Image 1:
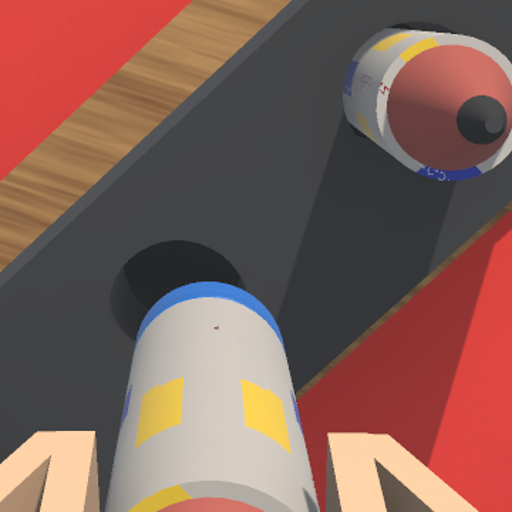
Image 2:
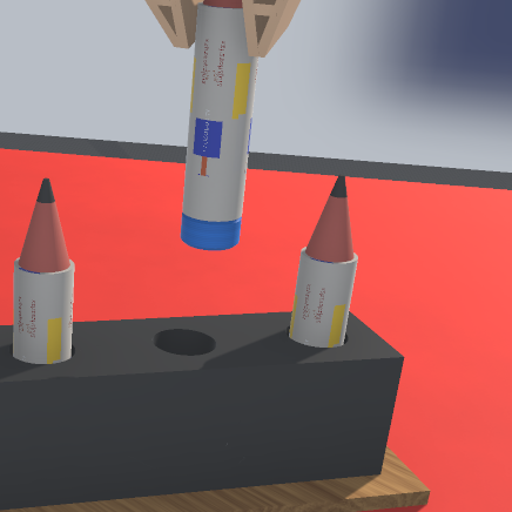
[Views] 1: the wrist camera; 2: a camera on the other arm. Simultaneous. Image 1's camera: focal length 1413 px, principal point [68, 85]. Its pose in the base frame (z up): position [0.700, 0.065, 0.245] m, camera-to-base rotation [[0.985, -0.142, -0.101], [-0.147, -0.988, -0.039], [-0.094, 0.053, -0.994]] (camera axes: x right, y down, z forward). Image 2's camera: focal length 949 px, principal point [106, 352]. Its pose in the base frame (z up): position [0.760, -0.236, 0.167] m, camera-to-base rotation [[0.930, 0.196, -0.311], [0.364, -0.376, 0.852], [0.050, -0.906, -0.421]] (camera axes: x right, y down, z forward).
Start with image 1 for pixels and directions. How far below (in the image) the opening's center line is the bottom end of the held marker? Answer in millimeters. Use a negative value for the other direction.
-2.1

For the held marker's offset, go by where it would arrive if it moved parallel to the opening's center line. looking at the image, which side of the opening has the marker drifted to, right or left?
right

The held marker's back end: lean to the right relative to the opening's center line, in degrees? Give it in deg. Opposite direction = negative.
0

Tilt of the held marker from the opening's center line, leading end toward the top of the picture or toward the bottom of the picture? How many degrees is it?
1° up
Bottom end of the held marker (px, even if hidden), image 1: [209, 352]
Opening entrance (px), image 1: [178, 310]
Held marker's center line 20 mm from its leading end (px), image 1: [209, 404]
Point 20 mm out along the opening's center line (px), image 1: [176, 344]
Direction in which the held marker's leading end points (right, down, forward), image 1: [0.09, -0.08, 0.99]
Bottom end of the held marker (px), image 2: [209, 241]
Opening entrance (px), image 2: [184, 341]
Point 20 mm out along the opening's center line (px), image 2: [190, 281]
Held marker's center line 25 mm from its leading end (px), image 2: [217, 158]
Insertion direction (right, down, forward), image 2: [-0.05, 0.91, 0.42]
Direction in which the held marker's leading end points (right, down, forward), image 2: [-0.04, 0.90, 0.44]
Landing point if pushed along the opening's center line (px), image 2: [199, 342]
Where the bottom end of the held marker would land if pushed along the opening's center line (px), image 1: [208, 296]

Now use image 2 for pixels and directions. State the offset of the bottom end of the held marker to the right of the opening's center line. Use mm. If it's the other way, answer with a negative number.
4.6

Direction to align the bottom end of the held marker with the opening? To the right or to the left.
Left
